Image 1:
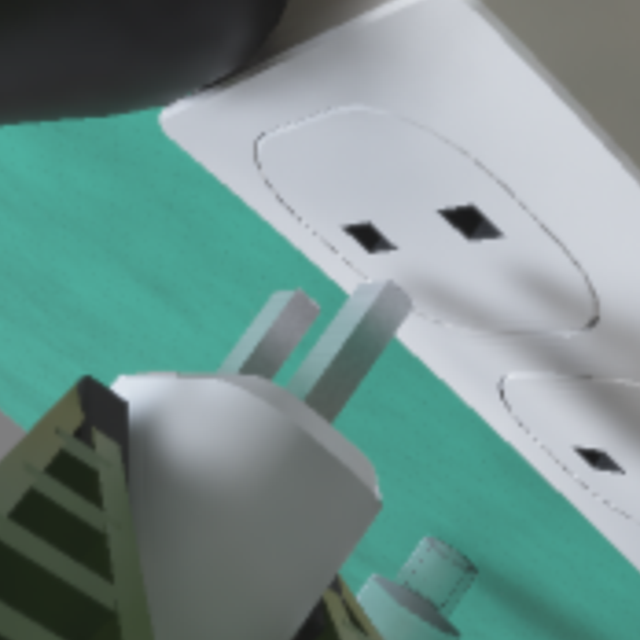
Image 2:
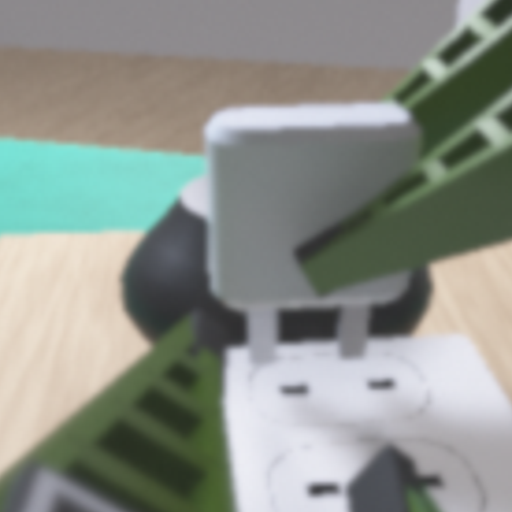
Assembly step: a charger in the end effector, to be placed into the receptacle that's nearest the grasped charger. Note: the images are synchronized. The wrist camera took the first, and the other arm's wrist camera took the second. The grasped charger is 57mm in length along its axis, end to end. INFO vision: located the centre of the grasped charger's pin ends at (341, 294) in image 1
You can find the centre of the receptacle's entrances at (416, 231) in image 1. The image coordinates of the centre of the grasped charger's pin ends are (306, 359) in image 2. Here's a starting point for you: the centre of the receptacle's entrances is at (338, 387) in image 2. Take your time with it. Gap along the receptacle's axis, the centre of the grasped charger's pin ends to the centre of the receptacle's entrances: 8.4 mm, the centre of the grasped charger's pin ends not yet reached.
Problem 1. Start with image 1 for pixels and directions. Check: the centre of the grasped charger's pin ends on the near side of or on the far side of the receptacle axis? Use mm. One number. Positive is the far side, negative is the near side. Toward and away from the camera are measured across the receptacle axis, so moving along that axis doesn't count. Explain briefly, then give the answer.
Image 1: tip at (341, 294), receptacle at (416, 231)
Image 2: tip at (306, 359), receptacle at (338, 387)
Let g be the gap along the axis, d the offset away from image 1's camera, and s the offset to the right in image 1
s ≈ -2.6 mm
In image 1 it looks 10.7 mm out along the axis: 0.93 g + 0.38 d = 10.7
In image 2 it looks -7.9 mm across the axis (right is positive): -0.85 d + 0.53 s = -7.9
Solving: g = 8.4 mm, d = 7.7 mm
Answer: 7.7
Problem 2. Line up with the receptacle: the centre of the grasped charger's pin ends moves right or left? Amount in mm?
2.6 mm right
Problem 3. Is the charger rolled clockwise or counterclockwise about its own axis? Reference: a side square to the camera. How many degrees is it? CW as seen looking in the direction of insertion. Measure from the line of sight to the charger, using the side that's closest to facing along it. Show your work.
Across its tip, its midline runs from (329, 283) to (354, 305)
Square to the camera, that would run from (327, 284) to (356, 304)
So it's rolled about 20° clockwise
Answer: 20° clockwise
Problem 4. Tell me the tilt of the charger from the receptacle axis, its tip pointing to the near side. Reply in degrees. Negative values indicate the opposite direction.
0
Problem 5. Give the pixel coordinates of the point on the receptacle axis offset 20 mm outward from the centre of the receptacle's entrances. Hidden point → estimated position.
(314, 375)
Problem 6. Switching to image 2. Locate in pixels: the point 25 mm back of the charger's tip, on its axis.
(309, 261)
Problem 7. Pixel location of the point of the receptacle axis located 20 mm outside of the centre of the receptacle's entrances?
(341, 313)
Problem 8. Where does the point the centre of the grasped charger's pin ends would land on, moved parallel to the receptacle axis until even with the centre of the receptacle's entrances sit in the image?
(306, 389)
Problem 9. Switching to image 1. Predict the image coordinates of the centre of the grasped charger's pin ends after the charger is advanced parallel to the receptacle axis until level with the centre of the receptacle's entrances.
(382, 237)
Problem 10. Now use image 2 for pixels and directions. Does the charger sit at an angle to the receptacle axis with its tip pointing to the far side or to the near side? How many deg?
0°
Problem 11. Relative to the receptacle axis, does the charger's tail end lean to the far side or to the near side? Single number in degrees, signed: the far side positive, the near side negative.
0
